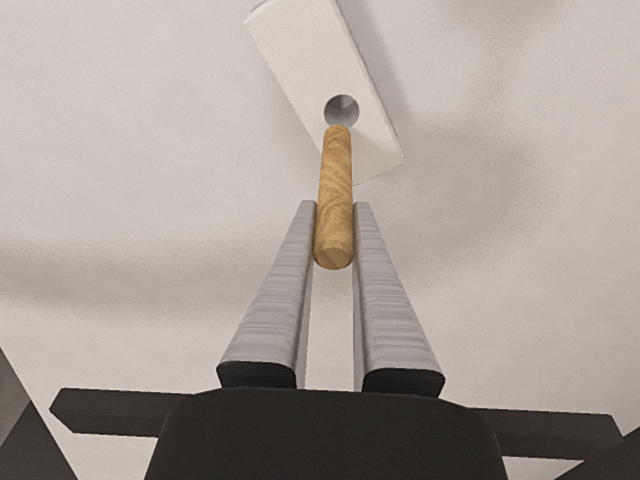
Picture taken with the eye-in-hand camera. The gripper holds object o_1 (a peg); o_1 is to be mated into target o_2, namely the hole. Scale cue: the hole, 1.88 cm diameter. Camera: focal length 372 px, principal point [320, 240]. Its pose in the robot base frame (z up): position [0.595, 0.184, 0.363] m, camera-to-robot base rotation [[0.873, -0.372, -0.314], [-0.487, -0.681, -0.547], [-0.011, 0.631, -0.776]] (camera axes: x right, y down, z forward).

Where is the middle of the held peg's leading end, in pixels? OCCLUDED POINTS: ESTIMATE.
[337, 135]

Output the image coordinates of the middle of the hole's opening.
[341, 113]

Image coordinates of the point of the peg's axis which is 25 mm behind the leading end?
[336, 159]

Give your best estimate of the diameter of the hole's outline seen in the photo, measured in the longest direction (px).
36

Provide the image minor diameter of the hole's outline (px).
35

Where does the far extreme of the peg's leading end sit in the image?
[338, 145]

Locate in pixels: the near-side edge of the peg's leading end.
[336, 126]

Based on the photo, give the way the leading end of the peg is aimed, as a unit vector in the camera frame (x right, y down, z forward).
[0.05, -0.66, 0.75]

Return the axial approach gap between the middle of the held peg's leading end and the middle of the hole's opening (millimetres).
2.7

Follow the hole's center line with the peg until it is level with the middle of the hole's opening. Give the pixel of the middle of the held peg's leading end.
[337, 133]

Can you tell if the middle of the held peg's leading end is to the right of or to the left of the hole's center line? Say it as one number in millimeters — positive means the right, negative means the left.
-3.3

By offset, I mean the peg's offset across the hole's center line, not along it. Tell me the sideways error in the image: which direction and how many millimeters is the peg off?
Left, 3.3 mm

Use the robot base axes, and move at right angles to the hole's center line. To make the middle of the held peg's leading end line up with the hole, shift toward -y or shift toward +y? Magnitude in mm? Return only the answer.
8.9 mm +y

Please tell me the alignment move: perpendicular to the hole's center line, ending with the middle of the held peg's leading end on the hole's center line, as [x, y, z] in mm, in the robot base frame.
[7.4, 8.9, 0.0]

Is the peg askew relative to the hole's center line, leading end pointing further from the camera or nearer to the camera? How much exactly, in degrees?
2° nearer

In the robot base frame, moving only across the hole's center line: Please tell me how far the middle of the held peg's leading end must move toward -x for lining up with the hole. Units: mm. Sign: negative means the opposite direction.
-7.4

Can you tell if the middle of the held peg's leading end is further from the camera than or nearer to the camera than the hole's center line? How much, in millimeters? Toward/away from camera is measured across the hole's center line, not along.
11.1 mm further

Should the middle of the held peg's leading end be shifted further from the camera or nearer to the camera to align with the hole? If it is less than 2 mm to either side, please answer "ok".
Nearer

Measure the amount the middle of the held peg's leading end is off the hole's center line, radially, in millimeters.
11.6
